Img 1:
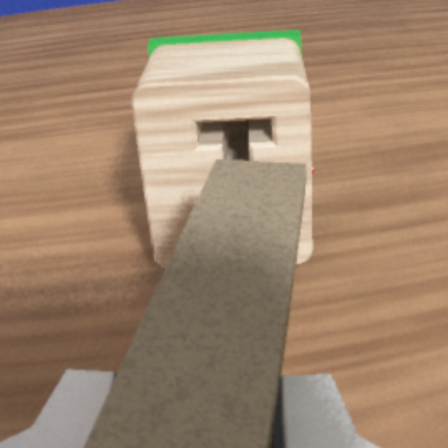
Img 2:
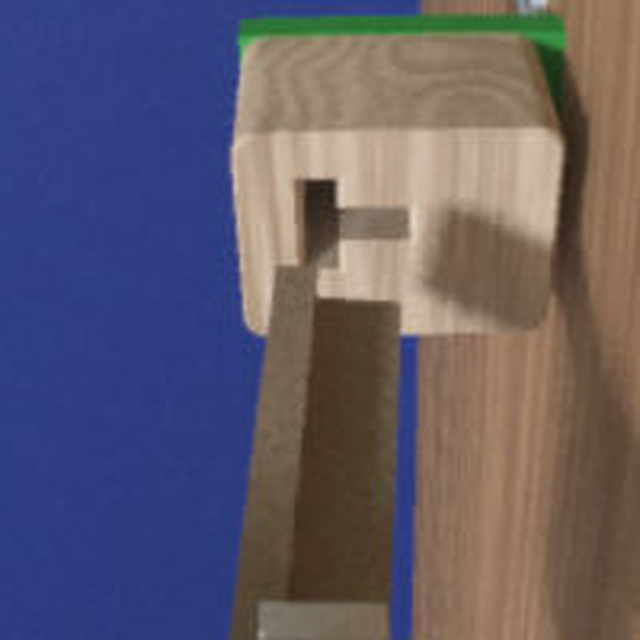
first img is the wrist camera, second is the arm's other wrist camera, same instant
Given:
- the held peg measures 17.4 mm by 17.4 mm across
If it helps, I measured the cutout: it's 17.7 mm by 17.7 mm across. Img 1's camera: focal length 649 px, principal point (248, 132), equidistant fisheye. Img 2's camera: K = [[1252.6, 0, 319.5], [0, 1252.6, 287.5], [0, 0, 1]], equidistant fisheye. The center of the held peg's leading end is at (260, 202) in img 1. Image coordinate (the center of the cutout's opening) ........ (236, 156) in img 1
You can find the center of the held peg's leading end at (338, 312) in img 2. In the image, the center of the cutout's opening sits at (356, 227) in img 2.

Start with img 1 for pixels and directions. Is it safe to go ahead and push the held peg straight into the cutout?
No. Tilt the held peg's rear end 8° right and 4° away from the camera, pivoting on its tip. Roll it 3° counterclockwise, as seen from its rear end. Shift the held peg 5.3 mm left and 3.5 mm away from the camera. Then push it straight in.
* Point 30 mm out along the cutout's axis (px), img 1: (233, 223)
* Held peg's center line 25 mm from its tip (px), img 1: (242, 270)
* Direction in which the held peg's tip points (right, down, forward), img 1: [0.13, -0.34, 0.93]
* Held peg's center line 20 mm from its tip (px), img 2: (329, 426)
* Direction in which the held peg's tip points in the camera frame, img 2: [0.07, -0.72, 0.69]
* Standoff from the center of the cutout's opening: 27.6 mm
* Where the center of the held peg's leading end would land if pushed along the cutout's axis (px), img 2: (336, 200)
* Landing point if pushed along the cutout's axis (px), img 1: (258, 143)
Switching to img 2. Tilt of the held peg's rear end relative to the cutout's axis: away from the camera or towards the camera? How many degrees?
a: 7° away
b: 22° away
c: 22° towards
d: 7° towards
a
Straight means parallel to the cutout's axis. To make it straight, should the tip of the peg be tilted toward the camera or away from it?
The tip should be tilted 7° away from the camera.
